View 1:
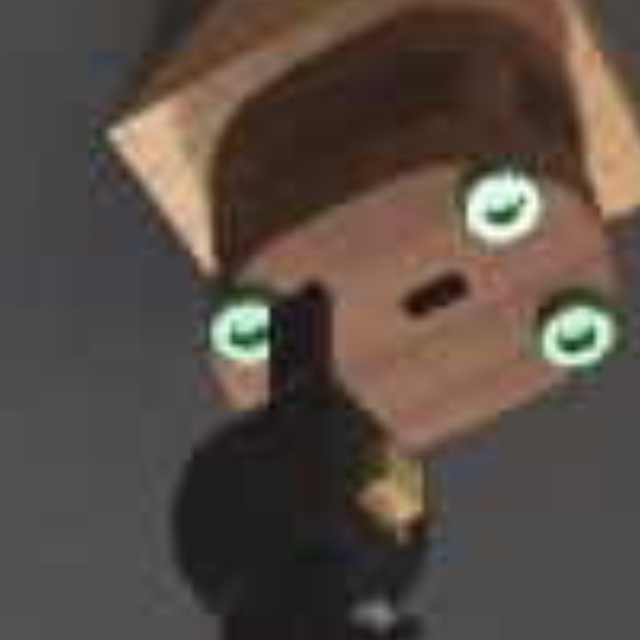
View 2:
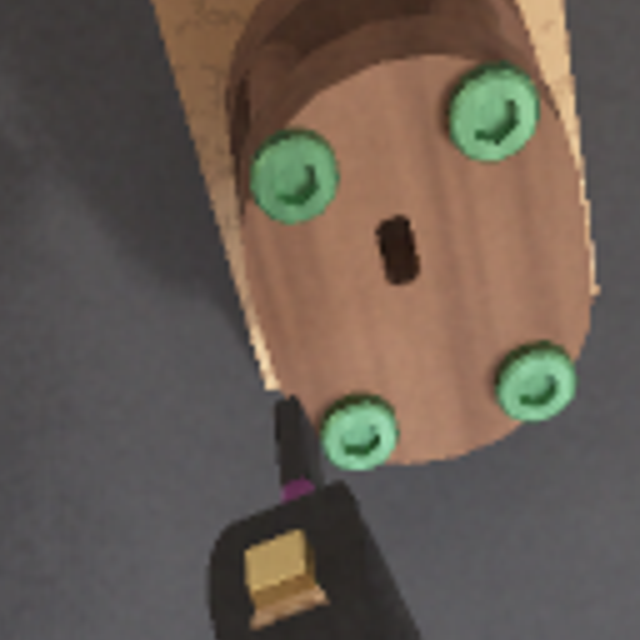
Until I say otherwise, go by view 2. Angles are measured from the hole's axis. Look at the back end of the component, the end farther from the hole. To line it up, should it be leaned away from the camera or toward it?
Toward it
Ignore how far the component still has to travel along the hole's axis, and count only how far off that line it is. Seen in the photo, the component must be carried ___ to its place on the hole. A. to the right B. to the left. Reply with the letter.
A
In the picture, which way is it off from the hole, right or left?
left
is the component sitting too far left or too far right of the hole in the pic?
too far left
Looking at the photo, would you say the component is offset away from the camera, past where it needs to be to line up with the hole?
Yes
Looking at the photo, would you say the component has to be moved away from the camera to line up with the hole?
No
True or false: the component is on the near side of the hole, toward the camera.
False
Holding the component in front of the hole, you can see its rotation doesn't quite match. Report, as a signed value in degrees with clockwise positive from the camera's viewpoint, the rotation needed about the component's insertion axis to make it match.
+8.5 degrees
